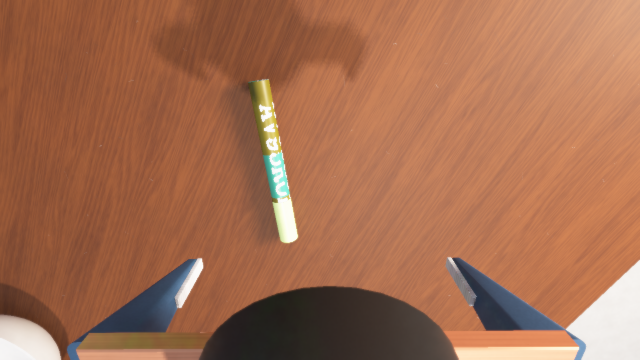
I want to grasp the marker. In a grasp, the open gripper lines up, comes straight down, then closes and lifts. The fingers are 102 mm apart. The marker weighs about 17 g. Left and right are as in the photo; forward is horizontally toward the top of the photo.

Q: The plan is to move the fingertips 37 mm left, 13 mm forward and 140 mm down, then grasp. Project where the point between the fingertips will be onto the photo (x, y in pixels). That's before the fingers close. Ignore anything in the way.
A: (276, 144)

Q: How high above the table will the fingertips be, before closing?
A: 7 mm

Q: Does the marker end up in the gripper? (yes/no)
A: yes

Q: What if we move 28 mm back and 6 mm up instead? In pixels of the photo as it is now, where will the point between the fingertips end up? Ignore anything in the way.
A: (324, 323)

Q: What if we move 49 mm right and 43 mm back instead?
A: (428, 336)

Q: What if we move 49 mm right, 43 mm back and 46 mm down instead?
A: (402, 273)

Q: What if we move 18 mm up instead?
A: (325, 292)
